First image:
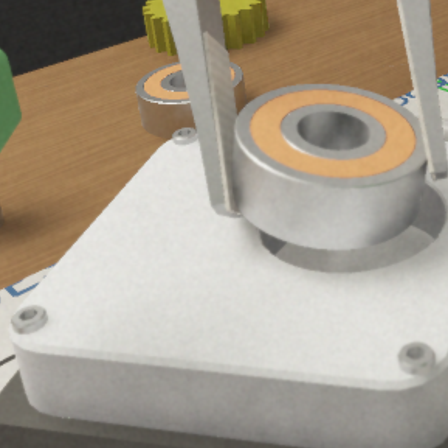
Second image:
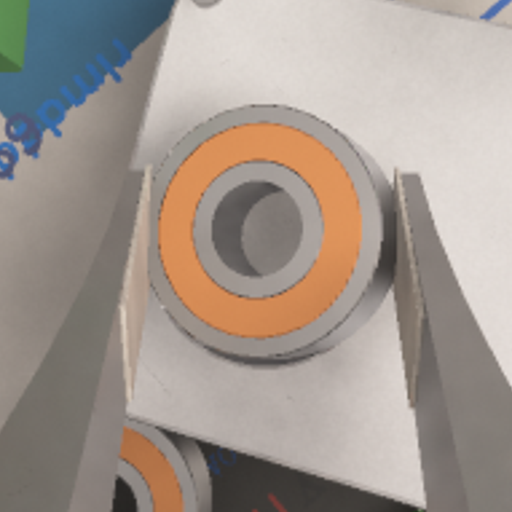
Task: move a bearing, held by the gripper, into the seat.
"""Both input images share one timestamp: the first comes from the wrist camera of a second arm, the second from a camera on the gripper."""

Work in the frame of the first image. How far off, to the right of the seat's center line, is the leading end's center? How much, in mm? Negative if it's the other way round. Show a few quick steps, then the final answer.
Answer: Leading end at (326, 188), seat at (352, 213)
Gap along the axis ≈ 7.3 mm
Pushed straight in, it lands at (330, 220)
Its miss has a component of 22.5 px to the left
Scale that way ≈ 5.1 px/mm
Offset = 22.5 / 5.1 = 4.4 mm
Final answer: -4.4
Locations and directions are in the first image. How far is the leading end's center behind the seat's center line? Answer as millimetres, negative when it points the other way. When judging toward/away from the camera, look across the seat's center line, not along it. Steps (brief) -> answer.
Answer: Leading end at (326, 188), seat at (352, 213)
Gap along the axis ≈ 7.3 mm
Pushed straight in, it lands at (330, 220)
Its miss has a component of 4.9 px toward the viewer
Scale that way ≈ 2.82 px/mm
Offset = 4.9 / 2.82 = 1.7 mm
Final answer: -1.7
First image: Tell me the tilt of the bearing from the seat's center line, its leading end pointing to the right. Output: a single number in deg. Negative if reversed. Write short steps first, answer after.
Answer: Leading end at (326, 188)
10 mm back along its center line: (332, 144)
If it were straight, that would be at (322, 142)
The difference has a component of 9.9 px to the right
At about 5.34 px/mm, that's 9.9 / 5.34 = 1.9 mm
Its tail end leans asin(1.9 / 10) = 11° that way, so its leading end points to the left
Final answer: -11
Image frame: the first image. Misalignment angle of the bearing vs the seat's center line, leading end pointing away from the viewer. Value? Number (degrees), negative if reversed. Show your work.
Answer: If it were straight, the bearing would be seen about 59° from end-on
It's seen about 55° from end-on
Its tail end leans 59 - 55 = 4° toward the viewer, so its leading end points away from the viewer
Final answer: 4
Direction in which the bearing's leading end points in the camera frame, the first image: [-0.12, 0.89, 0.43]
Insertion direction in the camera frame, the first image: [0.07, 0.92, 0.38]
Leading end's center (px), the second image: (284, 236)
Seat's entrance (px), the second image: (262, 249)
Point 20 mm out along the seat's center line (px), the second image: (243, 248)
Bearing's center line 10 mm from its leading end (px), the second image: (263, 230)
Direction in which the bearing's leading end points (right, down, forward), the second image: [0.37, 0.17, 0.91]
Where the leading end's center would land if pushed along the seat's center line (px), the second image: (289, 237)
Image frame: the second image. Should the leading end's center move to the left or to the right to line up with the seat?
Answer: Left
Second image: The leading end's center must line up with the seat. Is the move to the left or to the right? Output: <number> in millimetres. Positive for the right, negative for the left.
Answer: -4.3
